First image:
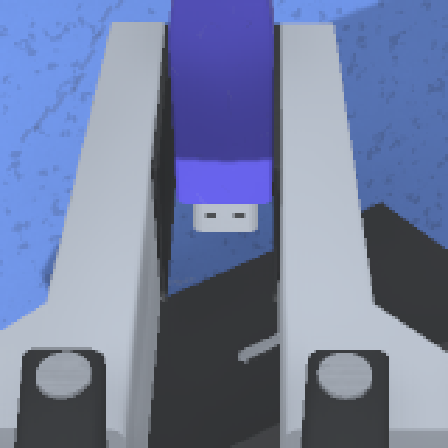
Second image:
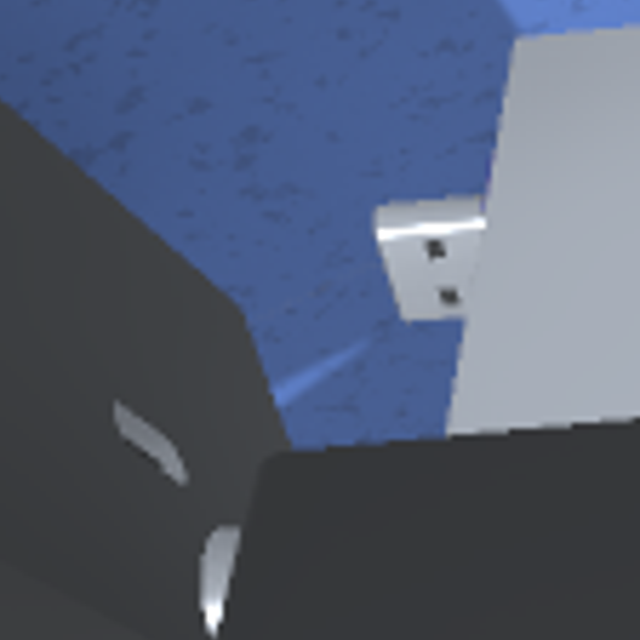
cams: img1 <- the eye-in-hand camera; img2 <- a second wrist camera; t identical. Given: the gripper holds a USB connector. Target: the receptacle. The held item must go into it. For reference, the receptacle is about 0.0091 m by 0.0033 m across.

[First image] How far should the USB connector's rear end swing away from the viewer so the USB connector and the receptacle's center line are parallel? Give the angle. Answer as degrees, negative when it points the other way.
18
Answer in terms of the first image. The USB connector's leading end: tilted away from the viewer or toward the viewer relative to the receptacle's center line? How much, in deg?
18° away
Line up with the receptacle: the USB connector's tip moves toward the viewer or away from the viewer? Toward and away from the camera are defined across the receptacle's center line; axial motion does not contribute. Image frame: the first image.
Toward
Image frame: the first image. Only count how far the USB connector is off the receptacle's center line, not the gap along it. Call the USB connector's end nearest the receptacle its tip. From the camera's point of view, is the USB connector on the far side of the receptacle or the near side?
The far side
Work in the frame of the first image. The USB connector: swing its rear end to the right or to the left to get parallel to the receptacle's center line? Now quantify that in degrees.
10° left
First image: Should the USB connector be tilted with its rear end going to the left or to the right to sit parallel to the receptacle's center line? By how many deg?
10° left
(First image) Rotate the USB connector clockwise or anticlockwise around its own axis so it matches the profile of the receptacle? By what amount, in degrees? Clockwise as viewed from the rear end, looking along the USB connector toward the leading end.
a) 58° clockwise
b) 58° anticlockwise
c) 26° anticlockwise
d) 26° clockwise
c
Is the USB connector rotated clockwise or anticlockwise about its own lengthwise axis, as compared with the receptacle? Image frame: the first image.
Clockwise
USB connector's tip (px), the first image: (225, 226)
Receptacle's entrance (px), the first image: (268, 345)
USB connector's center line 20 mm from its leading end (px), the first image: (223, 107)
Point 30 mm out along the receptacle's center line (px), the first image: (213, 146)
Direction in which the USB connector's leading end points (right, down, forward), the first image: [-0.01, 0.75, 0.66]
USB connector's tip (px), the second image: (389, 264)
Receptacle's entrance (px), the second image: (150, 444)
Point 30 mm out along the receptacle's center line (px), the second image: (609, 220)
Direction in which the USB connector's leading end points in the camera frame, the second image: [-0.99, 0.10, 0.07]
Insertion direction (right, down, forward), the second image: [-0.90, 0.44, 0.02]
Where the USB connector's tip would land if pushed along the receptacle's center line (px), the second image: (131, 391)
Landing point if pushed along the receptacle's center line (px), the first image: (256, 334)
